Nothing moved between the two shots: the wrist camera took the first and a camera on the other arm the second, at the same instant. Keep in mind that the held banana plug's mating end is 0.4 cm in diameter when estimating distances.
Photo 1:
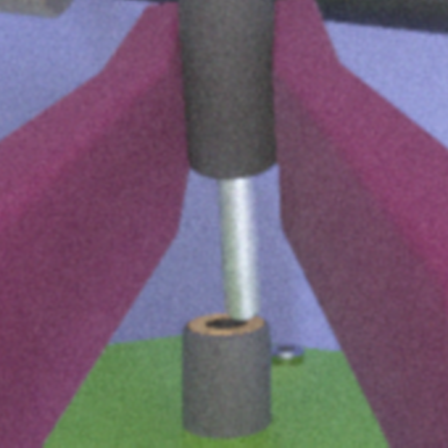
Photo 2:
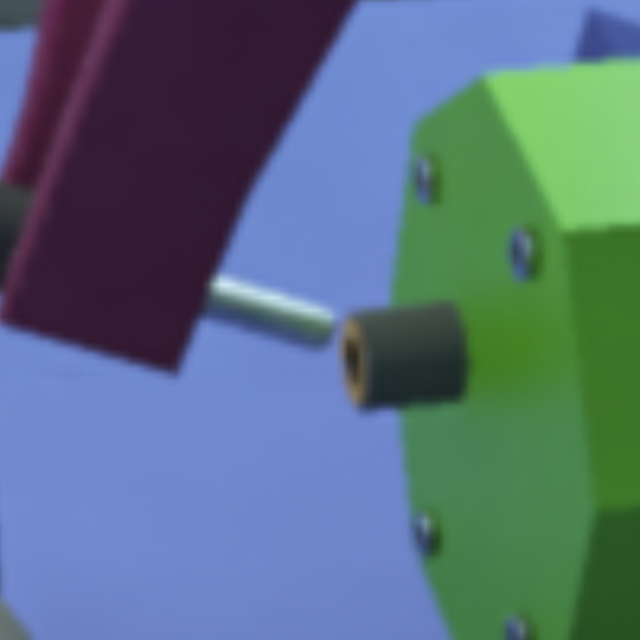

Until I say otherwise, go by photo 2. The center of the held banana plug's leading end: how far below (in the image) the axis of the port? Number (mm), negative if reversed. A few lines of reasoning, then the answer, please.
Tip at x=328, y=333, port at x=352, y=361
Gap along the axis ≈ 1.7 mm
Pushed straight in, it lands at x=346, y=331
Its miss has a component of 30.1 px toward the top of the picture
Scale that way ≈ 10.63 px/mm
Offset = 30.1 / 10.63 = 2.8 mm
=> -2.8
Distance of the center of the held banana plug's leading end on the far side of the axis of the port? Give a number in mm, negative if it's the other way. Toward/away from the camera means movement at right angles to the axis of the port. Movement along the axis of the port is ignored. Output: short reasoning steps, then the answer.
Photo 2: tip at x=328, y=333, port at x=352, y=361
Photo 1: tip at x=243, y=311, port at x=226, y=323
Let g be the gap along the axis, d the offset away from photo 2's camera, and s the offset downward in photo 2
s ≈ -2.8 mm
In photo 2 it looks 2.0 mm out along the axis: 0.97 g + 0.25 d = 2.0
In photo 1 it looks 1.8 mm across the axis (right is positive): 0.98 d - 0.21 s = 1.8
Solving: g = 1.7 mm, d = 1.2 mm
=> 1.2
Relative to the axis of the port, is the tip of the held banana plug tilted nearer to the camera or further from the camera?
Further
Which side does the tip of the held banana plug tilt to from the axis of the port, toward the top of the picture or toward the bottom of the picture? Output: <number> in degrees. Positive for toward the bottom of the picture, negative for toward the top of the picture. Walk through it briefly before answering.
Tip at x=328, y=333
30 mm back along its center line: x=33, y=246
If it were straight, that would be at x=15, y=363
The difference has a component of 114.1 px toward the top of the picture
At about 10.82 px/mm, that's 114.1 / 10.82 = 10.5 mm
Its rear end leans asin(10.5 / 30) = 20° that way, so its tip points toward the bottom of the picture
=> 20
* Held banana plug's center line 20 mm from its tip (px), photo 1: x=233, y=138
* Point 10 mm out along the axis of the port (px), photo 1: x=225, y=226
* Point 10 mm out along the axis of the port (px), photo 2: x=248, y=371
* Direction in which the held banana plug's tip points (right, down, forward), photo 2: [0.94, 0.25, 0.23]
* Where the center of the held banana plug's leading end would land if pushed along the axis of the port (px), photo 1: x=243, y=329
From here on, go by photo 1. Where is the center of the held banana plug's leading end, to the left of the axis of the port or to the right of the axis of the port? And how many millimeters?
1.8 mm right
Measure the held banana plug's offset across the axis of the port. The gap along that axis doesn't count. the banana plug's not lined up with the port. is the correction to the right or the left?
to the left
